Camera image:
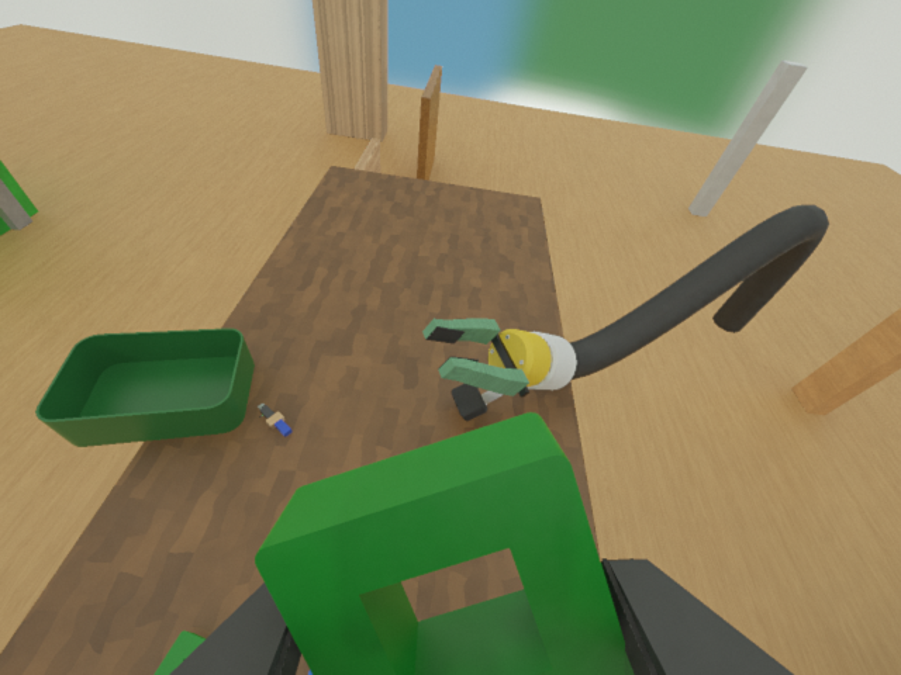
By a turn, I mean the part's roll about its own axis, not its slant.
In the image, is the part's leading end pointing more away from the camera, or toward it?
away

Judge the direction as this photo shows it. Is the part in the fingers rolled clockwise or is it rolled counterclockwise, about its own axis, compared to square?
counterclockwise
